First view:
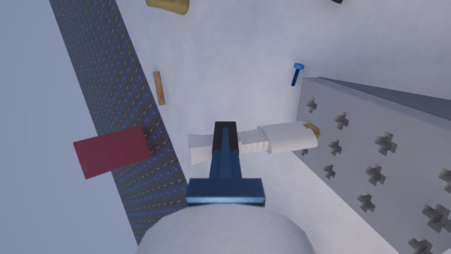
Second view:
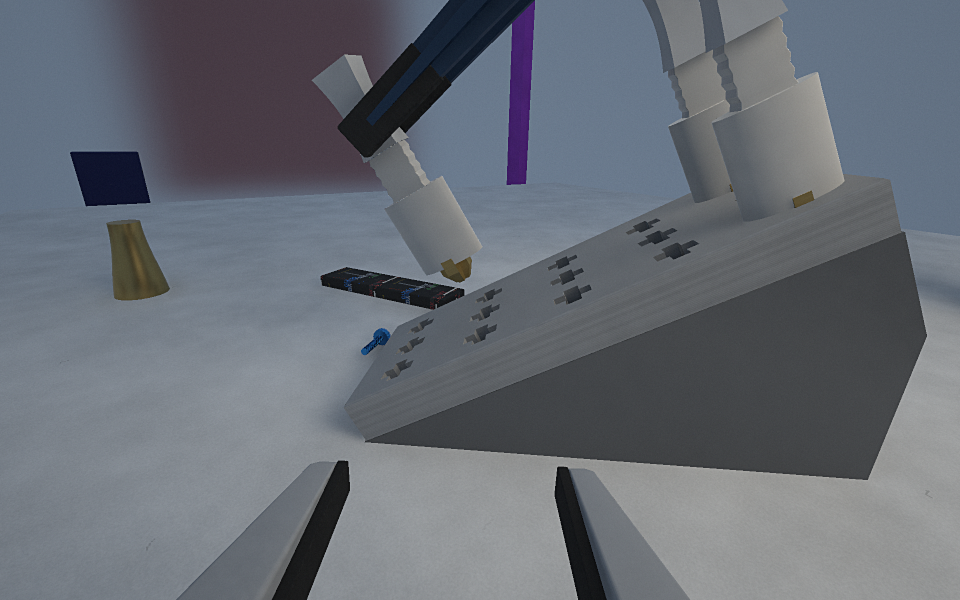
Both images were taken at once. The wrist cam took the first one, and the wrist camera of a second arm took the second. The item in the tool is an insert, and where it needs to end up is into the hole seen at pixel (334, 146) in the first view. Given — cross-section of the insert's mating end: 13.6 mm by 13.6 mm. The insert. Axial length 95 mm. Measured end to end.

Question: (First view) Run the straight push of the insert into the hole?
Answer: No. Swing the insert's back end 2° toward the top of the picture and 3° to the near side, pivoting on its tip. Twist it 9° counterclockwise, as seen from its back end. Move the insert 12.2 mm toward the bottom of the picture and 2.3 mm to the far side. Then push it straight in.
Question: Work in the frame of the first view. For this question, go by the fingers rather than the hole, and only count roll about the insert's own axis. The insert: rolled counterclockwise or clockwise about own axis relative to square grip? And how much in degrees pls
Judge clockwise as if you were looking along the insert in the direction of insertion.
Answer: Clockwise, 8°
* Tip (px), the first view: (317, 131)
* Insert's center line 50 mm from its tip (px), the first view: (253, 140)
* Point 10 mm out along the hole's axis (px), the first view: (323, 148)
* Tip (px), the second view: (463, 278)
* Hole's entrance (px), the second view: (484, 312)
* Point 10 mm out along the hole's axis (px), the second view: (473, 292)
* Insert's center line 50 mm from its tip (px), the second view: (402, 176)
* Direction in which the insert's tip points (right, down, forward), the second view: [0.49, 0.81, 0.32]
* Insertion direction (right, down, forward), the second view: [0.45, 0.85, 0.27]
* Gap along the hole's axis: 14.7 mm
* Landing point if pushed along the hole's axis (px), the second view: (478, 306)
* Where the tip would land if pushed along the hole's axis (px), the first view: (334, 130)
